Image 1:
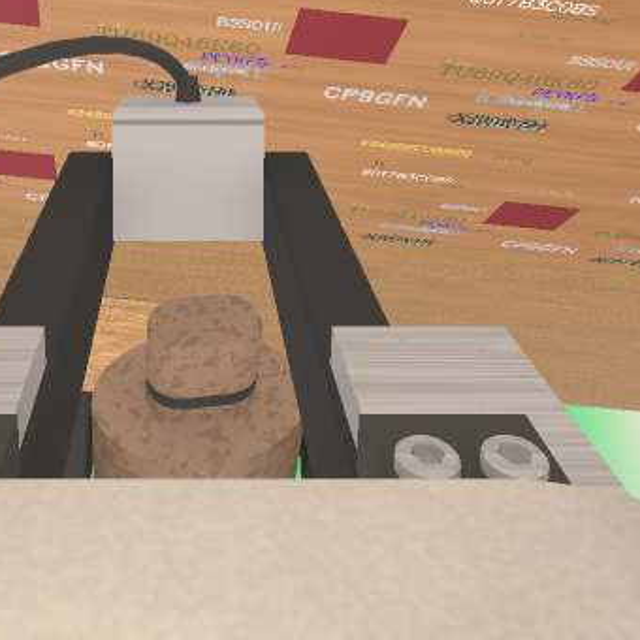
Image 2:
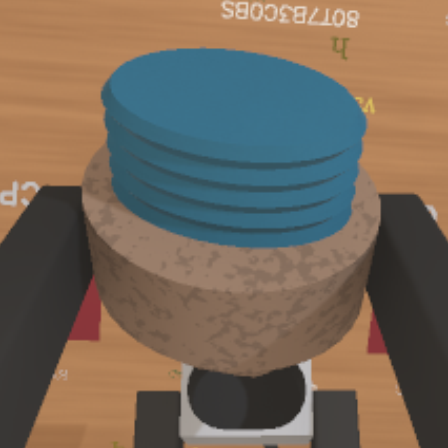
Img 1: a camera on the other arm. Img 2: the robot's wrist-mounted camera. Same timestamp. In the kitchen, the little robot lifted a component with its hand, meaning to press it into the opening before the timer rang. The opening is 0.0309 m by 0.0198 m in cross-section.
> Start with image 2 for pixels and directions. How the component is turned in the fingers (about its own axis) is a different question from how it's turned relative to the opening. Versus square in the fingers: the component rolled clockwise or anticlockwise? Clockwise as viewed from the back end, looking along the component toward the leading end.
Clockwise
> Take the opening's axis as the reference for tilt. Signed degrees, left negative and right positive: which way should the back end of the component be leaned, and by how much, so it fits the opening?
-2.2°
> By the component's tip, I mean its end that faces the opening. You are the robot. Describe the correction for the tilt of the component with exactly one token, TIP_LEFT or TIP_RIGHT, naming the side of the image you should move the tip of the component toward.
TIP_RIGHT
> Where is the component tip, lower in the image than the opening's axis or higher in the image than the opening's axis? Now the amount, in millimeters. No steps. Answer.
Higher, 7.9 mm
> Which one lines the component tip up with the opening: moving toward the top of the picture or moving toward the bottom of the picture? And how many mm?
Down, 7.9 mm
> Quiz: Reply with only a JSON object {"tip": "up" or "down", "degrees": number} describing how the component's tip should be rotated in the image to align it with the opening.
{"tip": "up", "degrees": 19.9}
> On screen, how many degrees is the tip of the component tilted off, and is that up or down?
19.9°, down
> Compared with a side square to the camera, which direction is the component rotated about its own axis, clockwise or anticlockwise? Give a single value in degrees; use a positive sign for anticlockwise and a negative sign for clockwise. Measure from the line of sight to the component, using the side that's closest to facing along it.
-9.9
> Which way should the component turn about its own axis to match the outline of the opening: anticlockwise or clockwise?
Anticlockwise
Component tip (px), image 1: (205, 319)
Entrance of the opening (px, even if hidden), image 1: (188, 226)
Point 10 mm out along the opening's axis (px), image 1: (188, 266)
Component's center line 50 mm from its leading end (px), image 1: (196, 456)
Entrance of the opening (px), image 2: (246, 388)
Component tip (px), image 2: (227, 338)
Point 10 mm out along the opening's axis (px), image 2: (246, 383)
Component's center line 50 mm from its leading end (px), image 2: (230, 202)
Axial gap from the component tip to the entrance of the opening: 26.6 mm
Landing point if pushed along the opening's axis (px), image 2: (230, 357)
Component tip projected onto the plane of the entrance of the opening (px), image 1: (205, 217)
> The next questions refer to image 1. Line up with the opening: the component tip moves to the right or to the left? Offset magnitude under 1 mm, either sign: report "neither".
Left
